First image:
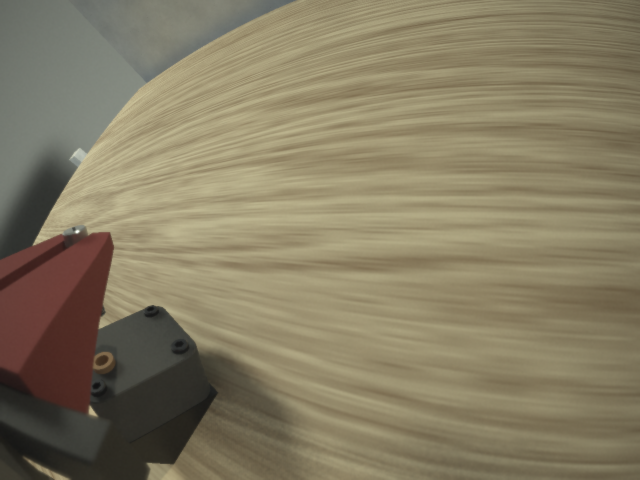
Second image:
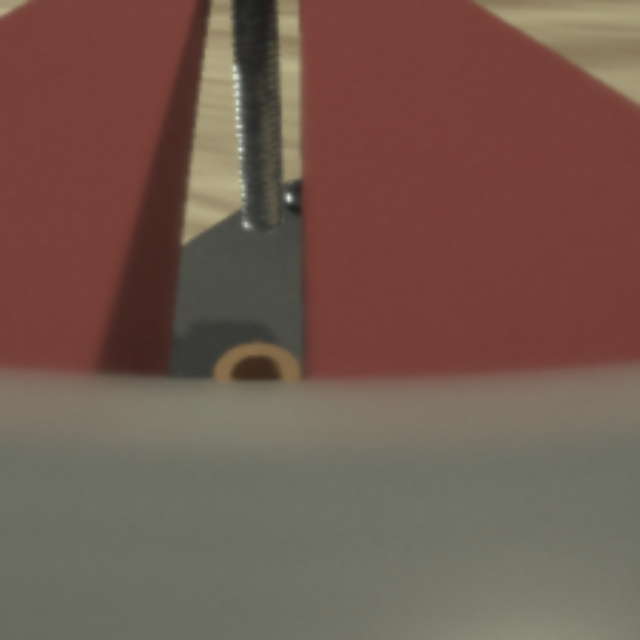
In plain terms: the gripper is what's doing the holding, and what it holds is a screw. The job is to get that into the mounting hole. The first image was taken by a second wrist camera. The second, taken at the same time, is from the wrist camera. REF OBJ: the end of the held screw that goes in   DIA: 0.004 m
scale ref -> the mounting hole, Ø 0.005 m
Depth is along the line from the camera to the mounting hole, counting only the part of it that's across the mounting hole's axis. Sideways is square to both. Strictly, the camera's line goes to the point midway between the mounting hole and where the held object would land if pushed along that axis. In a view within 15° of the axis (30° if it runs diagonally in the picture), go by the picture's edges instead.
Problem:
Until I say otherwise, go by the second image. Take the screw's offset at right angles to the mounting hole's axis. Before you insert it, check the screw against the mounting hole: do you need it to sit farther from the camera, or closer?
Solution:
Closer
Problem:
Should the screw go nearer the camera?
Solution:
Yes
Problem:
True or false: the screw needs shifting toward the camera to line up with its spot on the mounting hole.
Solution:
True
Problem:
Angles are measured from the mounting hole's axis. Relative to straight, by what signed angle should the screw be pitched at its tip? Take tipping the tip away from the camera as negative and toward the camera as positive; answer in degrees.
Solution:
-3°
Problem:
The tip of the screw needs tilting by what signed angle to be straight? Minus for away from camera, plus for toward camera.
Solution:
-3°
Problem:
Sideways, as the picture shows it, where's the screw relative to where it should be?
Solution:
Too far right
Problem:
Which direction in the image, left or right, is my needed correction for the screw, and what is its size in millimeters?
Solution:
Left, 1 mm
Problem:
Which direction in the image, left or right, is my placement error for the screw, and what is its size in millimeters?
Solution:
Right, 1 mm
